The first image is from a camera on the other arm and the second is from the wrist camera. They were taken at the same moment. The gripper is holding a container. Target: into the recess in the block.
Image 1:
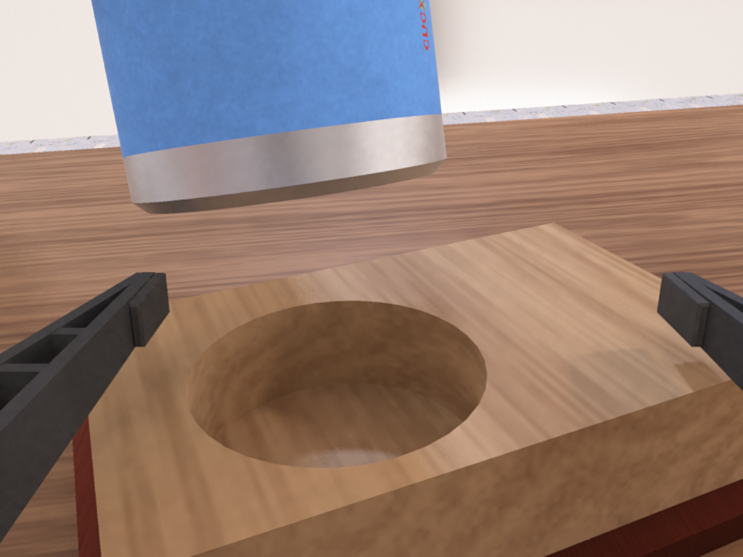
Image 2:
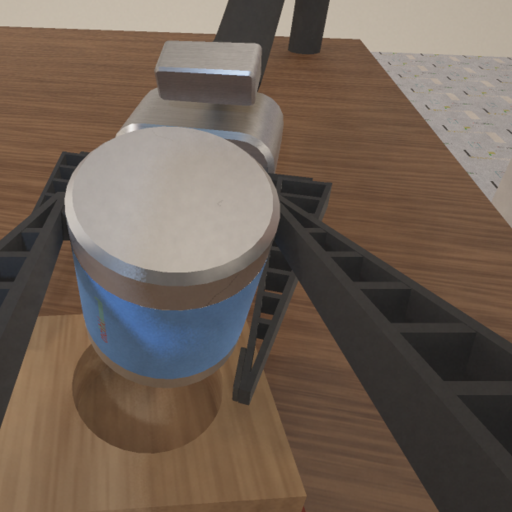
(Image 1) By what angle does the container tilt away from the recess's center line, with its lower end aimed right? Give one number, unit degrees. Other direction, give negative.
+4
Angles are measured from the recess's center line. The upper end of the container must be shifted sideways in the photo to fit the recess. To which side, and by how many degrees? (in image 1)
Right, 4°
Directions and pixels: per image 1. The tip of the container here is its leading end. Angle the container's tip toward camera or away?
away
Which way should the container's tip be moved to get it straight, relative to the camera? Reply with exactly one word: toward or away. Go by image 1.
away
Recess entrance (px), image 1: [337, 368]
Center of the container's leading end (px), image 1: [294, 190]
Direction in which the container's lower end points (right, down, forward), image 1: [0.13, 0.97, 0.19]
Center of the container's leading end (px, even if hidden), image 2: [162, 312]
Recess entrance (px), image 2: [147, 378]
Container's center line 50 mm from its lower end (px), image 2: [169, 215]
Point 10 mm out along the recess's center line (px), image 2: [147, 361]
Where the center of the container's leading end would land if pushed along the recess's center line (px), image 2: [161, 380]
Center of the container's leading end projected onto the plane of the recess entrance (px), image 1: [310, 371]
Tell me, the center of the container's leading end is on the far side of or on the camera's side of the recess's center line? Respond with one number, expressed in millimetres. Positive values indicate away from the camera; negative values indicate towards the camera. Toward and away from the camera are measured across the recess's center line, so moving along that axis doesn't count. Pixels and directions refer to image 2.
-0.8
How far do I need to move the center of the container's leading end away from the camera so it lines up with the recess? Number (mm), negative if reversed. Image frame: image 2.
+0.8
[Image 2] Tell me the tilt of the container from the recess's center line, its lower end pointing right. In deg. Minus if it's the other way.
-1
